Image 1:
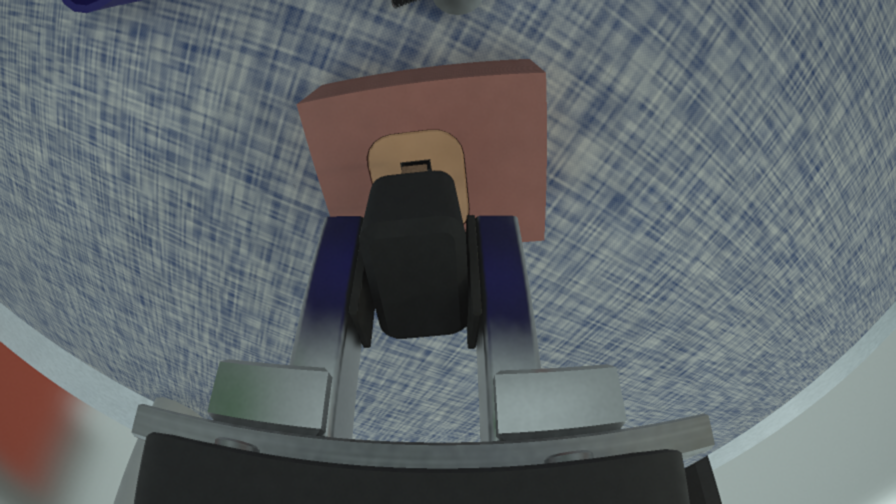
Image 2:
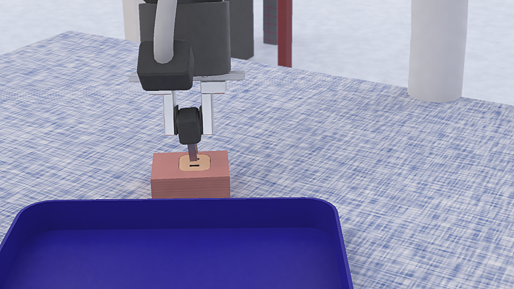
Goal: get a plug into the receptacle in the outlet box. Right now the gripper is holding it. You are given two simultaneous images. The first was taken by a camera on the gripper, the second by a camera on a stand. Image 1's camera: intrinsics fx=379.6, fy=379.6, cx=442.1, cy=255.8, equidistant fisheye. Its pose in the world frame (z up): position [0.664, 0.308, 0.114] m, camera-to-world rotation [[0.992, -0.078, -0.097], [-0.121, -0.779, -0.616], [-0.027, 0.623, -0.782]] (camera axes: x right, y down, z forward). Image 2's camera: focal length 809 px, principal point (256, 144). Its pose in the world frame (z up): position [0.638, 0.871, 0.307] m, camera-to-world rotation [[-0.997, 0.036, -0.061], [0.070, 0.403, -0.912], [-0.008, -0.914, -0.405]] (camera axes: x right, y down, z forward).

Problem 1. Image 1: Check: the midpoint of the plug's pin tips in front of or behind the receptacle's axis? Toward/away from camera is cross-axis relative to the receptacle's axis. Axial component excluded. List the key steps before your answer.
Image 1: tip at (417, 190), receptacle at (419, 187)
Image 2: tip at (194, 157), receptacle at (194, 162)
Let g be the gap along the axis, d the offset away from image 1's camera, and s the offset to the right in image 1
s ≈ -0.5 mm
In image 1 it looks 0.9 mm out along the axis: 0.48 g + 0.88 d = 0.9
In image 2 it looks 4.0 mm out along the axis: 0.91 g + 0.4 d + 0.13 s = 4.0
Solving: g = 5.3 mm, d = -1.9 mm
Final answer: in front

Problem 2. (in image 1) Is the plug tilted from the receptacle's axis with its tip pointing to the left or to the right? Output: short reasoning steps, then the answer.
Tip at (417, 190)
30 mm back along its center line: (418, 257)
If it were straight, that would be at (404, 263)
The difference has a component of 12.2 px to the right
At about 5.13 px/mm, that's 12.2 / 5.13 = 2.4 mm
Its tail end leans asin(2.4 / 30) = 5° that way, so its tip points to the left
Final answer: left

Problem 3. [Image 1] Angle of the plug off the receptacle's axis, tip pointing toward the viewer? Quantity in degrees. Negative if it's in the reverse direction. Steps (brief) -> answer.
If it were straight, the plug would be seen about 29° from end-on
It's seen about 25° from end-on
Its tail end leans 29 - 25 = 4° toward the viewer, so its tip points away from the viewer
Final answer: -4

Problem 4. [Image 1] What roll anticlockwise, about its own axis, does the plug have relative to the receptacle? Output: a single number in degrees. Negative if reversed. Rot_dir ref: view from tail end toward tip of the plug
-3

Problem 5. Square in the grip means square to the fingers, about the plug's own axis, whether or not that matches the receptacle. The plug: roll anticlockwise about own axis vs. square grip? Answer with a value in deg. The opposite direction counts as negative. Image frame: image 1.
4

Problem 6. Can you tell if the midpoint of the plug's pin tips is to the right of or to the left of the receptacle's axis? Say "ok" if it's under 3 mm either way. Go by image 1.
ok
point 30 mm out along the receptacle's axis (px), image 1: (408, 254)
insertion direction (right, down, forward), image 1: [0.03, -0.62, 0.78]
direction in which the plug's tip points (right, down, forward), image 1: [-0.06, -0.58, 0.81]
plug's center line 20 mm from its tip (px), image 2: (190, 135)
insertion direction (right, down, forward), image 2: [0.01, 0.91, 0.40]
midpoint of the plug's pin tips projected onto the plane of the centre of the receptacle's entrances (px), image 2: (194, 163)
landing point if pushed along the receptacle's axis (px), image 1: (418, 180)

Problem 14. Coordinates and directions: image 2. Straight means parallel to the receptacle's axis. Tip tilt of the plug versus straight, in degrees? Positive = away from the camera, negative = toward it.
+2°

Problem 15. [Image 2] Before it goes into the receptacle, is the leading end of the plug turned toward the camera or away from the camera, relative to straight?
away
